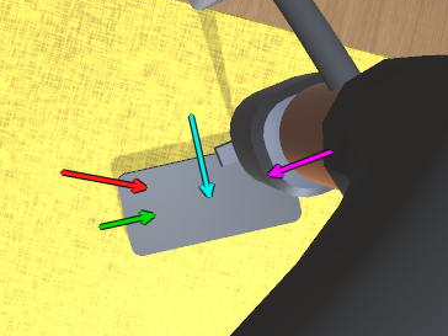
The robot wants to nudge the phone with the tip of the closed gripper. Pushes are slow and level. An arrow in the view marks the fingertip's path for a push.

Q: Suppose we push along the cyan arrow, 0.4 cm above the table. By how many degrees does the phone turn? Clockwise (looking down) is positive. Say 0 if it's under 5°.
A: 0
